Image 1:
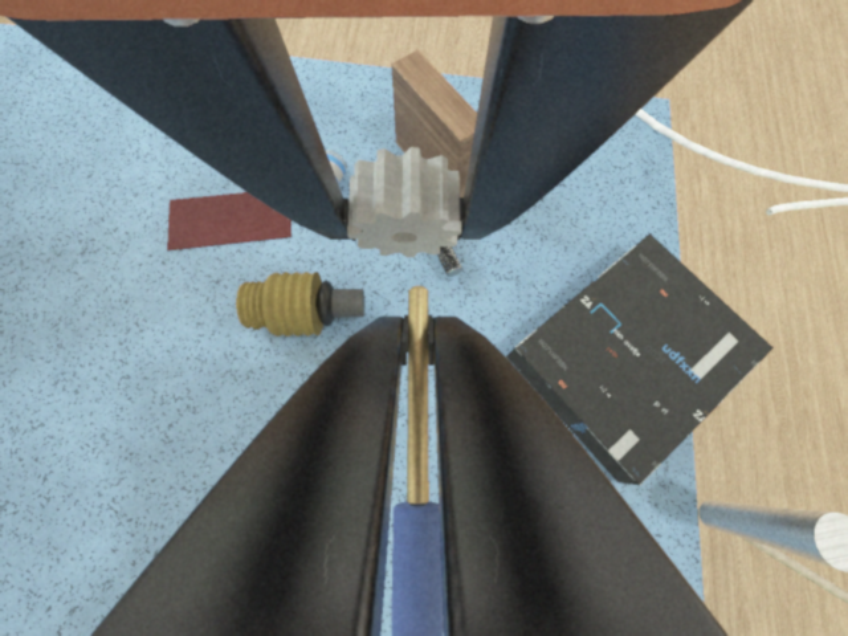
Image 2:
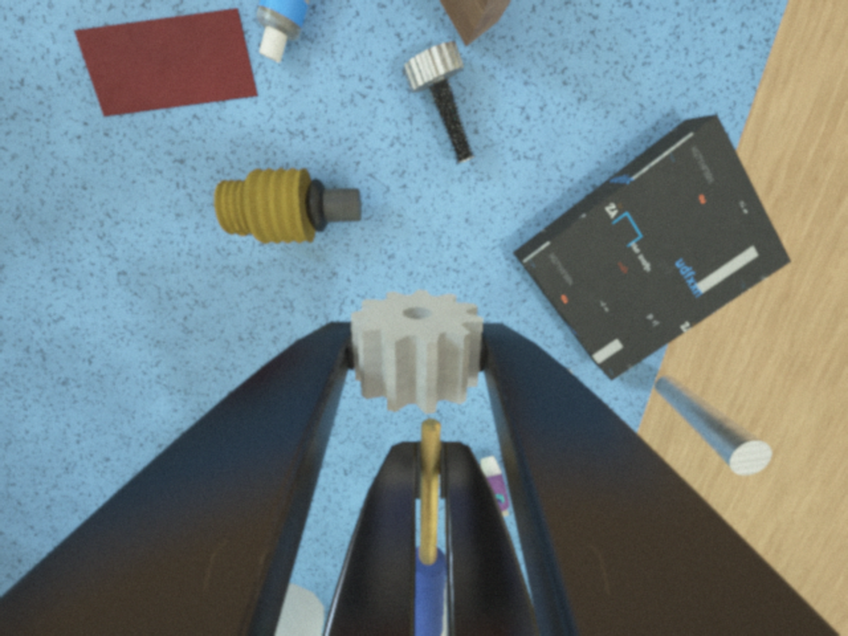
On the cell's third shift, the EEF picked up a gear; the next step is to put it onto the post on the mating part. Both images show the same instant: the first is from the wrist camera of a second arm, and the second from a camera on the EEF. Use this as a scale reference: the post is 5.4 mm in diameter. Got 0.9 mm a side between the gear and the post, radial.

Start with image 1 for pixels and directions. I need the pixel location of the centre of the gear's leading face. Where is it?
(404, 237)
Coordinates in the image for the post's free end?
(418, 287)
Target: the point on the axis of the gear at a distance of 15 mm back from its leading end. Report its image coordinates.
(405, 188)
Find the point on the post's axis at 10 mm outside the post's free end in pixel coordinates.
(418, 252)
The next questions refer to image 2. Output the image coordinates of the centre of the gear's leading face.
(416, 376)
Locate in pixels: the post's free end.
(431, 422)
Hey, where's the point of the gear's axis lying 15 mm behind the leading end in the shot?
(417, 323)
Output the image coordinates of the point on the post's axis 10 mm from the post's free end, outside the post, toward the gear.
(431, 391)
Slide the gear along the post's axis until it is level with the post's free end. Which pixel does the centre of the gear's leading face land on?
(416, 422)
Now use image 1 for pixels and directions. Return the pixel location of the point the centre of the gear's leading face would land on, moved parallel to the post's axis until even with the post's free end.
(404, 287)
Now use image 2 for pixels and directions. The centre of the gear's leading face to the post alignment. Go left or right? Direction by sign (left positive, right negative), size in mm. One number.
-4
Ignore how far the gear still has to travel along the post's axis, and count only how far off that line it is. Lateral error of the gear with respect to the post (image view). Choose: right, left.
Left
